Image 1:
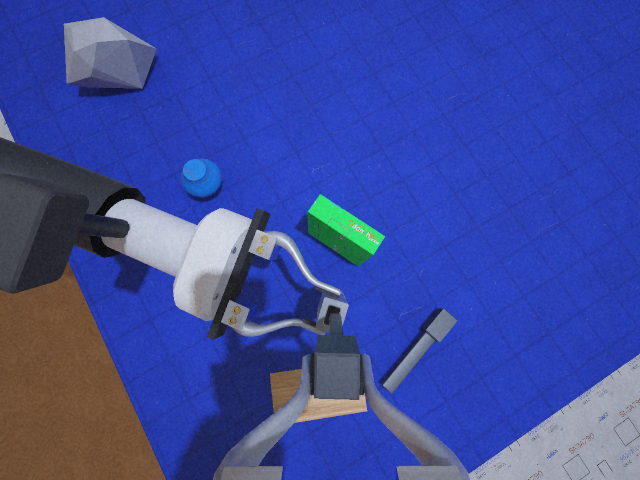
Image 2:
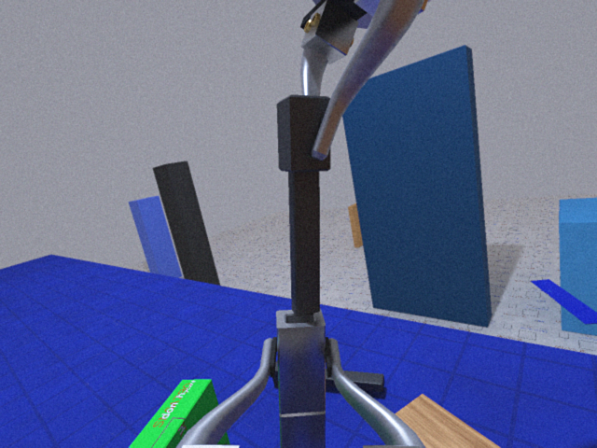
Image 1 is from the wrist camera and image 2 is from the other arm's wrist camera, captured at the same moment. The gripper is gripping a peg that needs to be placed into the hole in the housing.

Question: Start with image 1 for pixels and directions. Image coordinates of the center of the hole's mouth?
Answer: (332, 316)
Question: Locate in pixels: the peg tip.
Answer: (335, 322)
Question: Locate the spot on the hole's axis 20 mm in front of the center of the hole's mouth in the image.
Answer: (332, 323)
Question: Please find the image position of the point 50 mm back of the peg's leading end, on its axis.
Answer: (335, 343)
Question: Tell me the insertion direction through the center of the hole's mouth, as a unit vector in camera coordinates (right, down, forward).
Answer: [0.01, 0.02, 1.00]
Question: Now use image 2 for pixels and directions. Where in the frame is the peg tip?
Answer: (305, 311)
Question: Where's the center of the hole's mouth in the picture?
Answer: (299, 317)
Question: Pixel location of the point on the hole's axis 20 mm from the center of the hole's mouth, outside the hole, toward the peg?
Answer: (299, 277)
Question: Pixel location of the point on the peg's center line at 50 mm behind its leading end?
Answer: (304, 207)
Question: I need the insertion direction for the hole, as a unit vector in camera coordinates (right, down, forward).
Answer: [0.02, 0.98, 0.19]
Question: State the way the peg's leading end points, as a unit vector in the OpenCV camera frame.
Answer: [0.02, 0.98, 0.21]
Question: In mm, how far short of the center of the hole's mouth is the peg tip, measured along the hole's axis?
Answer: 1.5 mm
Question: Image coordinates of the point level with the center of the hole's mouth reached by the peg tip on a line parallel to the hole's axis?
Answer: (305, 314)
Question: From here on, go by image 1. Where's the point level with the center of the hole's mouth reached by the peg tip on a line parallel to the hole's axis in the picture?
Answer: (335, 322)
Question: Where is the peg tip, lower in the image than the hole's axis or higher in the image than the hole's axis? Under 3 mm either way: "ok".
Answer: Lower
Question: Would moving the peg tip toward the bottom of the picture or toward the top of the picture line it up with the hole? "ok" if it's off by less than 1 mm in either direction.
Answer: Up
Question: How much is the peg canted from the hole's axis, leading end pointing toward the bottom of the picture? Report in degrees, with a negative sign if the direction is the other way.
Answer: 1
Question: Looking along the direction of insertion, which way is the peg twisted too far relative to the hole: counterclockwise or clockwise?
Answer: counterclockwise
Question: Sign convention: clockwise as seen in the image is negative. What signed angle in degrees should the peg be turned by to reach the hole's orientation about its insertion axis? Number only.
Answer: -16
